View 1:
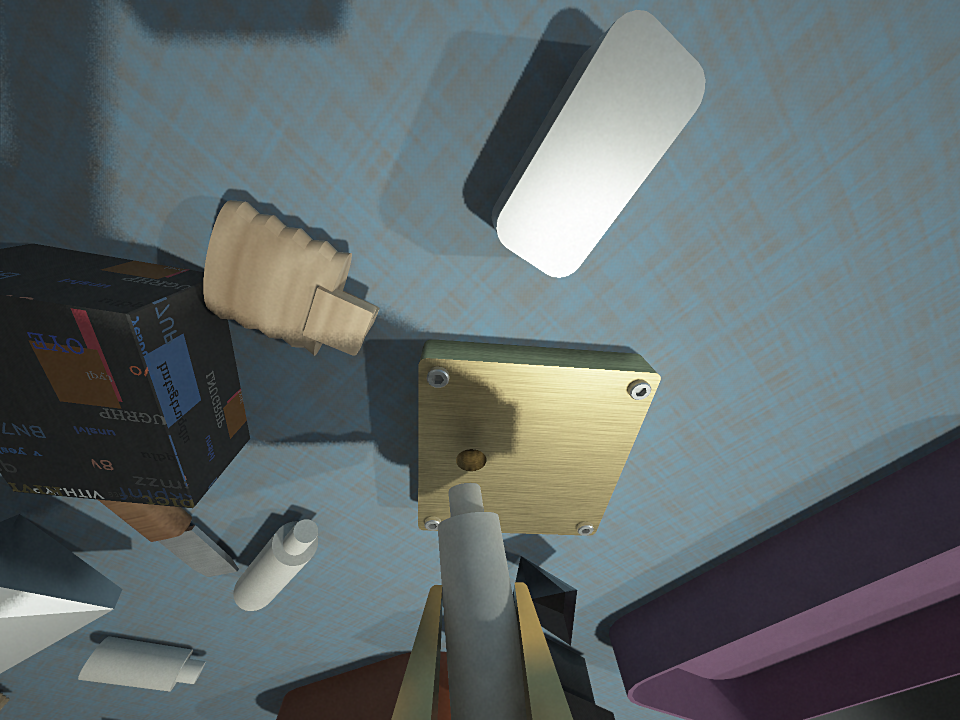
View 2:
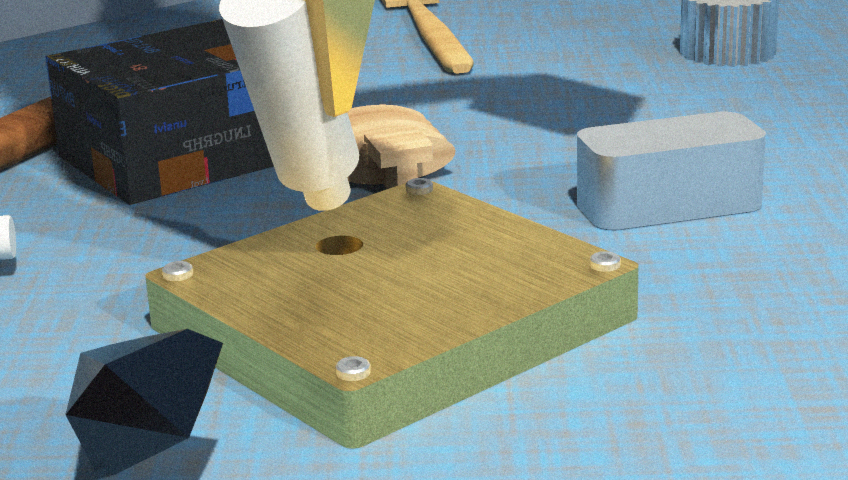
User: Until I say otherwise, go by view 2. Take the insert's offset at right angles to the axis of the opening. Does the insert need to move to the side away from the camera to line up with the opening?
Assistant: No
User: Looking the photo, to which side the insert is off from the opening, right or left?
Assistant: Left
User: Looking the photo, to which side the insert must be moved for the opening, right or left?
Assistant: Right
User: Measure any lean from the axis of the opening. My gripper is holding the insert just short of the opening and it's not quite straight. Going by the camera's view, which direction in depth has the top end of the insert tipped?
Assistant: Toward the camera
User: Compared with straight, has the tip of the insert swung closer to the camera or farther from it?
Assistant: farther
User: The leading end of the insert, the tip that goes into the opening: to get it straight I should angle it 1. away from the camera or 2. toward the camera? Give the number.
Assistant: 2
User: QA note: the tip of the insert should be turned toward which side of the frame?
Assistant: Left
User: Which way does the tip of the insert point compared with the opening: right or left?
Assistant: Right
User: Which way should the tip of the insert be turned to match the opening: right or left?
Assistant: Left
